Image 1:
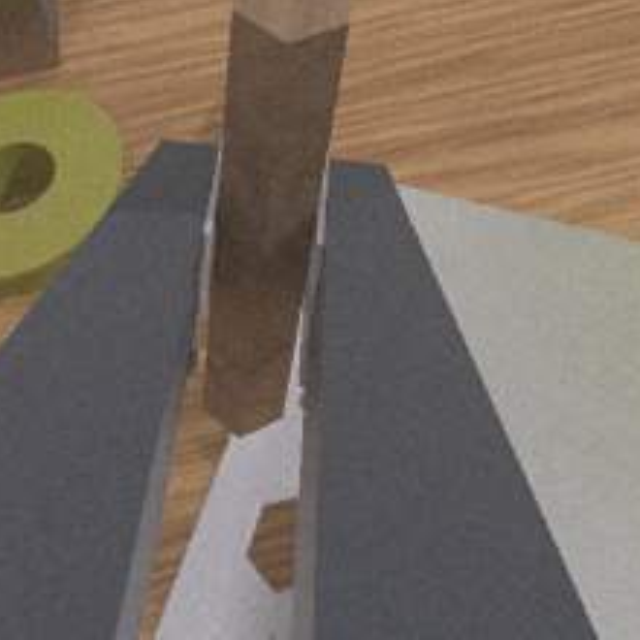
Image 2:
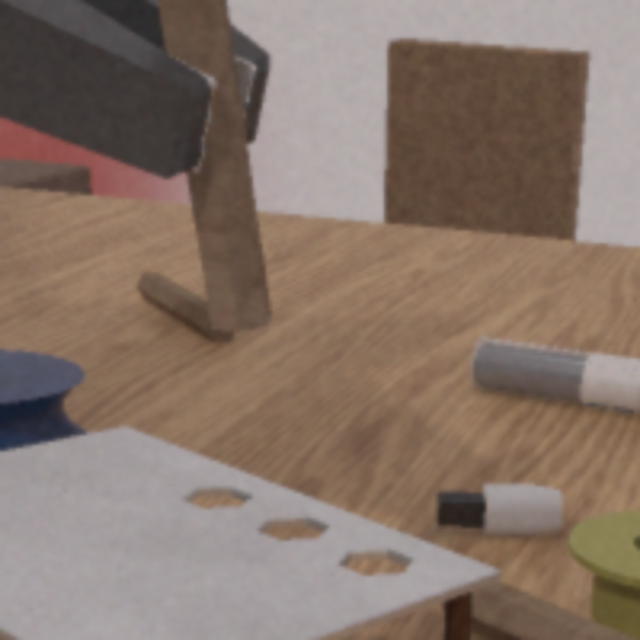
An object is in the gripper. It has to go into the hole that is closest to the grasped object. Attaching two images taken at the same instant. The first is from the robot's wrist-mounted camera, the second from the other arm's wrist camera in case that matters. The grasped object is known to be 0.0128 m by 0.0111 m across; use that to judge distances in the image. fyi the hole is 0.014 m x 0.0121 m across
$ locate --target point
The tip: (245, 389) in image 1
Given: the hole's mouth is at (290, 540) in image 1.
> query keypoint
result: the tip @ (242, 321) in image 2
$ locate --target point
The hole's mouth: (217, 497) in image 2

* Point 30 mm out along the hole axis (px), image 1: (269, 446)
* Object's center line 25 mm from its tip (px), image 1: (256, 297)
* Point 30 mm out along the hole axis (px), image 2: (214, 353)
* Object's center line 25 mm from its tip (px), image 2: (222, 194)
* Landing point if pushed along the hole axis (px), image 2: (243, 497)
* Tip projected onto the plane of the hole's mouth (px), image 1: (272, 509)
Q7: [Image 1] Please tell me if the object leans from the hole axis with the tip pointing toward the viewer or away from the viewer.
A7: Away
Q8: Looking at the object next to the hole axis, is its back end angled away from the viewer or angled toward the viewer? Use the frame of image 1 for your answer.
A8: Toward
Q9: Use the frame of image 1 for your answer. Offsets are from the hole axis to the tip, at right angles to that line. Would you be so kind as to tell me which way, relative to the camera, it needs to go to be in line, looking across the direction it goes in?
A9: Toward the camera
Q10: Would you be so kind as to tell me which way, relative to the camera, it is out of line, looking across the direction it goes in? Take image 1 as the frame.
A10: Away from the camera
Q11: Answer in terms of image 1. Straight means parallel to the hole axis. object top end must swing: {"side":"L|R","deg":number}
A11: {"side":"L","deg":9}
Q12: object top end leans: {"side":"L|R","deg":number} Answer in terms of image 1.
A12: {"side":"R","deg":9}
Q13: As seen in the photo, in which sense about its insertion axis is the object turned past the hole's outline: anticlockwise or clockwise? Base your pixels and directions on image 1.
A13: anticlockwise
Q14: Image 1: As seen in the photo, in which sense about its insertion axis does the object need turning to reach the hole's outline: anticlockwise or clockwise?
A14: clockwise
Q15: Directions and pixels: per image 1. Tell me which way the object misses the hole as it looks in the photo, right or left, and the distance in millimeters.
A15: Left, 1.5 millimeters
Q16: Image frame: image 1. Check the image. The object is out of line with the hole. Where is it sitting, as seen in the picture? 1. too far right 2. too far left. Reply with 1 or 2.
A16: 2
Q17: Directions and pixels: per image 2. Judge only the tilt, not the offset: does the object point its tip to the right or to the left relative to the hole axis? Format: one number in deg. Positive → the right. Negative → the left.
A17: 8
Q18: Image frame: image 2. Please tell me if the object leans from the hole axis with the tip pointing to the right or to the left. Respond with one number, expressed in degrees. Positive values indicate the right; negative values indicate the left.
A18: 8
